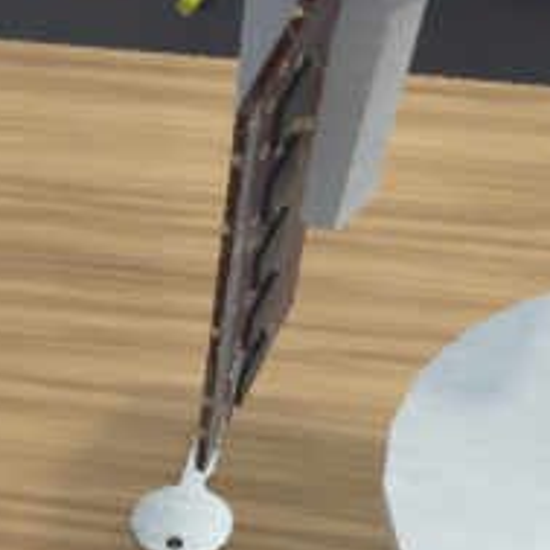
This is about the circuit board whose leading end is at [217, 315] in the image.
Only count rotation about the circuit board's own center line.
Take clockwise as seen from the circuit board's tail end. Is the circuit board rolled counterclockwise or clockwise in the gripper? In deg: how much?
8° counterclockwise
